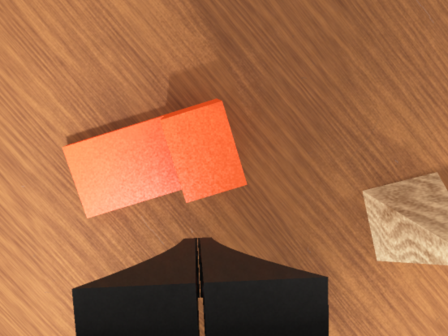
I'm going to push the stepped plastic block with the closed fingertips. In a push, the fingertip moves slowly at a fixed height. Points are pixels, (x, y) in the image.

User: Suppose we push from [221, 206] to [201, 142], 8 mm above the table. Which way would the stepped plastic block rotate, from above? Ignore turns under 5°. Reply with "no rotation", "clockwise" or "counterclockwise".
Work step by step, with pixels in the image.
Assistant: In the image, it goes mostly up.
The center of mass is at [176, 153].
The push's line passes right of the center of mass.
Pushing up, right of the center of mass, turns it counterclockwise.
Answer: counterclockwise
